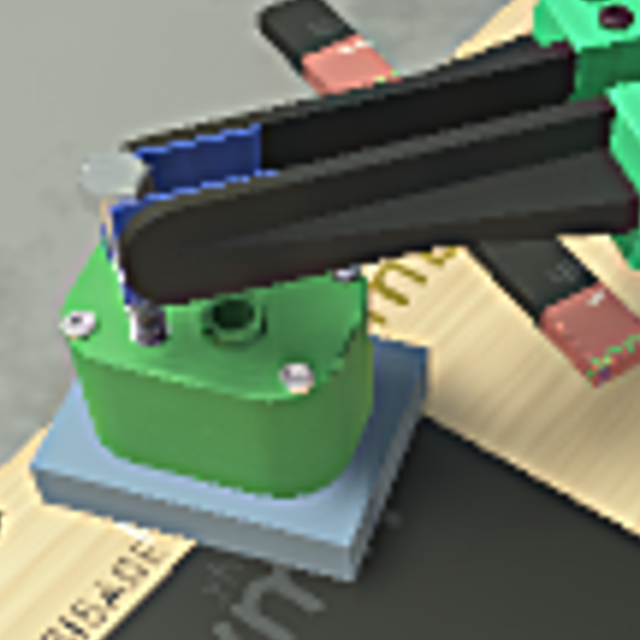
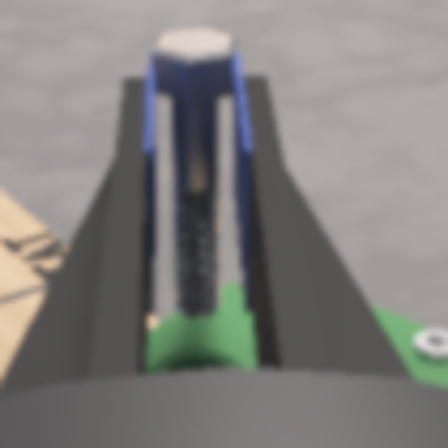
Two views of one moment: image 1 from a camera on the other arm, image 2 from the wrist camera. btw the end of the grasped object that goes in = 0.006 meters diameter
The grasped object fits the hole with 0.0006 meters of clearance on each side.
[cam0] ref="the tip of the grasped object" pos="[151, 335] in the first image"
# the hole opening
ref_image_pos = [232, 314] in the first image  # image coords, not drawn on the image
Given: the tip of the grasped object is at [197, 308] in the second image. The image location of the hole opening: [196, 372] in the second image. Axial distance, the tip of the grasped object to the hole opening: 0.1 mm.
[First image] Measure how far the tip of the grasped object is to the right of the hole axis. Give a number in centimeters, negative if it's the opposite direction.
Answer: -1.4
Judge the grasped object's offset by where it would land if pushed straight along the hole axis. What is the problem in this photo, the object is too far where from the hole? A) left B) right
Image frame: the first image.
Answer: A
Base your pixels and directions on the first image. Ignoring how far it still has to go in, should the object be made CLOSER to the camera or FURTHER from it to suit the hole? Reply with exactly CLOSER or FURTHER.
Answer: FURTHER
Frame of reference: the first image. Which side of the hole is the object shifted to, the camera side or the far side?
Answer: The camera side, 2 mm.
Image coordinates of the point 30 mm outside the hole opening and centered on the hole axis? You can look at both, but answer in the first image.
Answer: [209, 173]
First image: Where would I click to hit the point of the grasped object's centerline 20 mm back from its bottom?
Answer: [130, 245]
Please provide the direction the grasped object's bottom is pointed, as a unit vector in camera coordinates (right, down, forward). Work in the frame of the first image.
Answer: [-0.03, 0.50, 0.87]
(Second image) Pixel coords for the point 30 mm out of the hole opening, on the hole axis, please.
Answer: [194, 124]
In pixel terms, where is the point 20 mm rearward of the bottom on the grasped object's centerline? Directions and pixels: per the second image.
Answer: [195, 157]
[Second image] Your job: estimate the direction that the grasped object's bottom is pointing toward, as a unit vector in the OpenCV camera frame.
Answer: [0.01, 0.96, 0.26]
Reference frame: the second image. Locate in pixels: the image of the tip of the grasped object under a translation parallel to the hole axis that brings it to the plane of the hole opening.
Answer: [197, 309]
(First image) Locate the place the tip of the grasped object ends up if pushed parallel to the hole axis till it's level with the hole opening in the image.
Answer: [151, 335]
